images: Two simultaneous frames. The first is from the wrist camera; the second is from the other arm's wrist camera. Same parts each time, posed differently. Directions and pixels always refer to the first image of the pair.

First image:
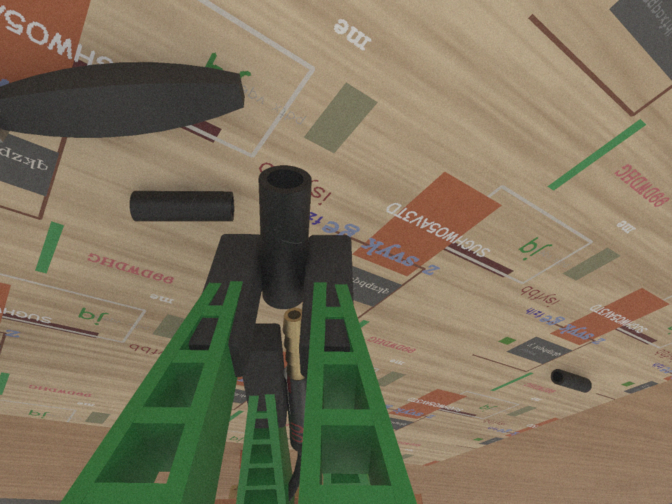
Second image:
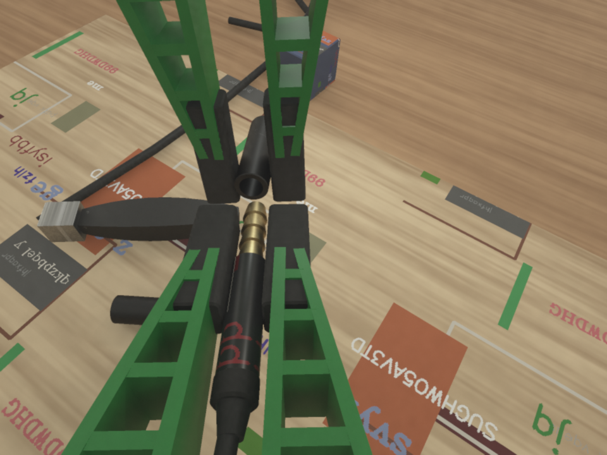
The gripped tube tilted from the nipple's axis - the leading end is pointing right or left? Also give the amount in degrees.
4° left

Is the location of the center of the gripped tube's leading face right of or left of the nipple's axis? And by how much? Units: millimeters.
2.4 mm left

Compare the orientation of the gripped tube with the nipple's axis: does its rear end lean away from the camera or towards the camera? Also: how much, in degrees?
5° towards

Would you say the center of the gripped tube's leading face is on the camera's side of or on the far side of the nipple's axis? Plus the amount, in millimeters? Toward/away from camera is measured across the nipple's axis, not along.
1.4 mm to the camera's side
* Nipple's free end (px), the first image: (294, 314)
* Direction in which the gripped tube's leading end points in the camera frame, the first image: [-0.08, 0.76, 0.65]
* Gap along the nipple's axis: 9.1 mm

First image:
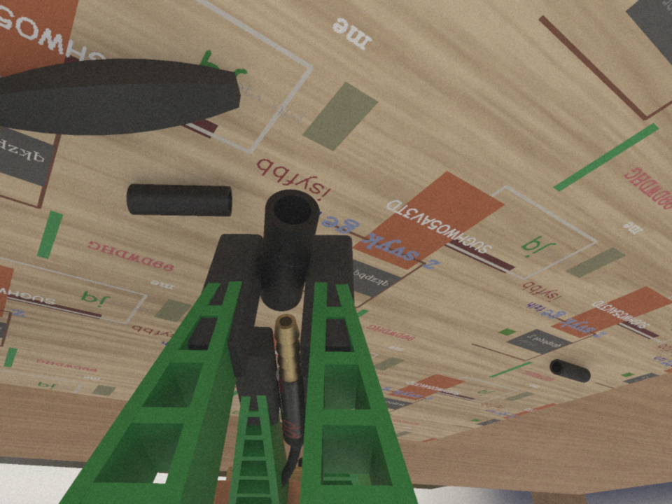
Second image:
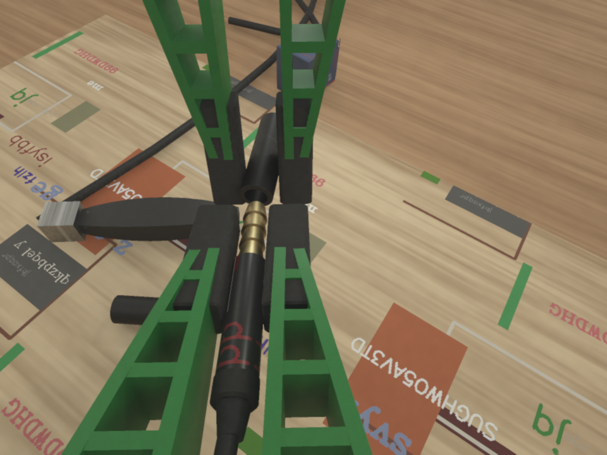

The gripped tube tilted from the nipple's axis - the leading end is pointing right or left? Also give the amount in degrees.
6° left

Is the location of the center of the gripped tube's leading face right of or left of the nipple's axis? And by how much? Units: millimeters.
0.5 mm left

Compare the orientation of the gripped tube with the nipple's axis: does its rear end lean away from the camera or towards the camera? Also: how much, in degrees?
17° towards

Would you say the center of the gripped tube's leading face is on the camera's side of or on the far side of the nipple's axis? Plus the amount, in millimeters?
2.2 mm to the far side
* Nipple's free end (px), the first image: (285, 321)
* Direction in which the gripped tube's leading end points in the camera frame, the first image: [-0.17, 0.56, 0.81]
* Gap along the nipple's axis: 9.0 mm

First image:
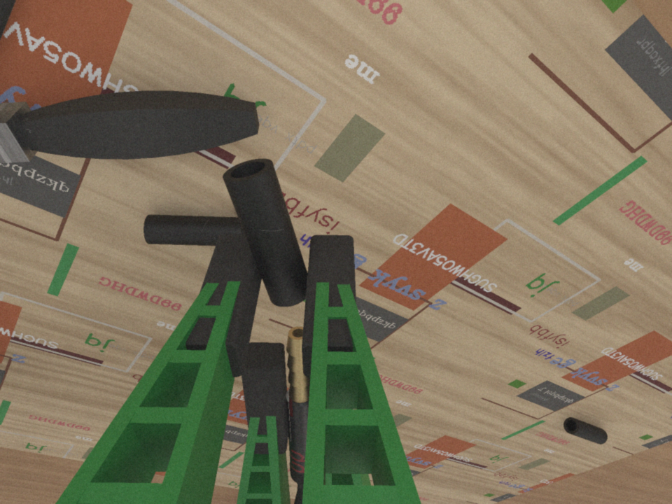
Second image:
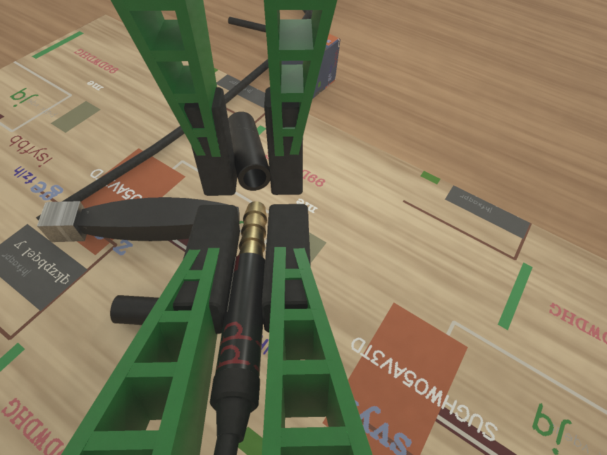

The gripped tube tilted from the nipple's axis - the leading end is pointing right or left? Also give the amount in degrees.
13° right

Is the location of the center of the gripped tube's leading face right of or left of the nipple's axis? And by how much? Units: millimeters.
1.5 mm left

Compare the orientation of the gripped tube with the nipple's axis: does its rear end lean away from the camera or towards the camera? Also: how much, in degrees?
3° towards

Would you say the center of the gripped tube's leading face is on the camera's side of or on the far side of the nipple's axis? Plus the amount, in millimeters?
1.4 mm to the camera's side
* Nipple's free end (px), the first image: (298, 333)
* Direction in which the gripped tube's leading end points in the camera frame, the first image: [0.21, 0.81, 0.55]
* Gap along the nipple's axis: 14.6 mm
